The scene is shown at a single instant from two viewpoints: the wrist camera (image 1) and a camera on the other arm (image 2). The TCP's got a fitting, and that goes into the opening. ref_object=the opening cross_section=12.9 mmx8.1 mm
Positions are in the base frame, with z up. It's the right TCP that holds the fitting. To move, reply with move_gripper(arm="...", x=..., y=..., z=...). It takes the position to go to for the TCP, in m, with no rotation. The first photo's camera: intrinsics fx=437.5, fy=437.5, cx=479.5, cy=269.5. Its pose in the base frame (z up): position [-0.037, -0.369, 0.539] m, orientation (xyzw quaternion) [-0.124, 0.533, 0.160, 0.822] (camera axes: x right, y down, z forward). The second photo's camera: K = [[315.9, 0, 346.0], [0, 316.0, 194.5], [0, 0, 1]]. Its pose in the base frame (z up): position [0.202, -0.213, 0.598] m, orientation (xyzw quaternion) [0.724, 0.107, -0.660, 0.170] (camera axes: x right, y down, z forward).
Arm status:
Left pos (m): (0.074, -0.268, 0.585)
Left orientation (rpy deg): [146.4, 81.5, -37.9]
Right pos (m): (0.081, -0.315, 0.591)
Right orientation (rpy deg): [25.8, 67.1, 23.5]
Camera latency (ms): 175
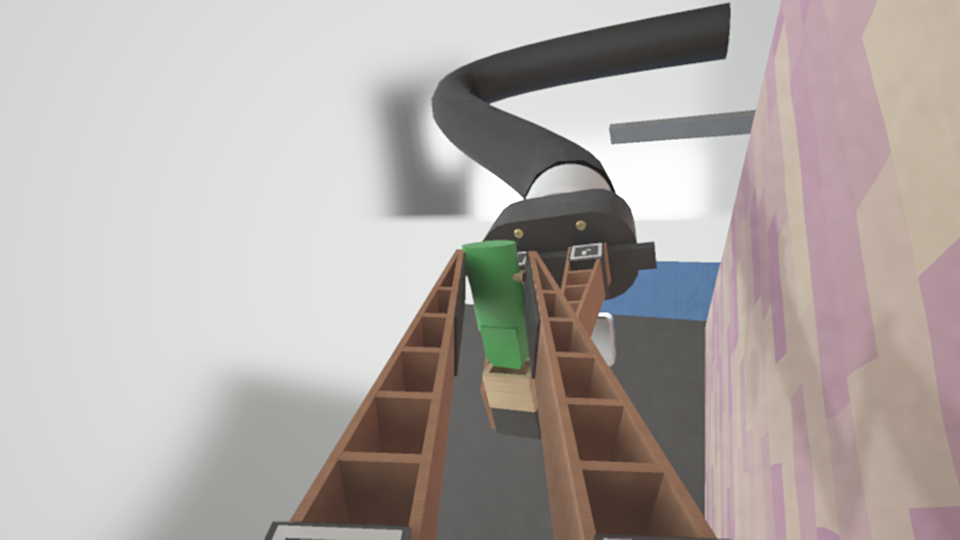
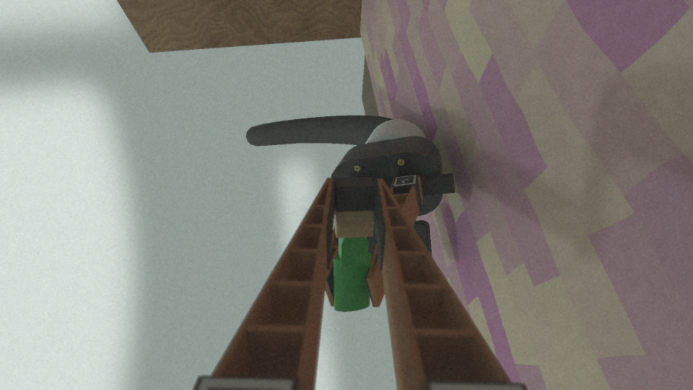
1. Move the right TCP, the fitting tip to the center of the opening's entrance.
move_gripper(arm="right", x=0.081, y=-0.313, z=0.591)

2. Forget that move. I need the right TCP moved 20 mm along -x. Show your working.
Now at (0.081, -0.315, 0.591)
Move by (-0.020, 0.000, 0.000)
x: 0.081 - 0.020 = 0.061
y: -0.315 + 0.000 = -0.315
z: 0.591 + 0.000 = 0.591
Final answer: move_gripper(arm="right", x=0.061, y=-0.315, z=0.591)
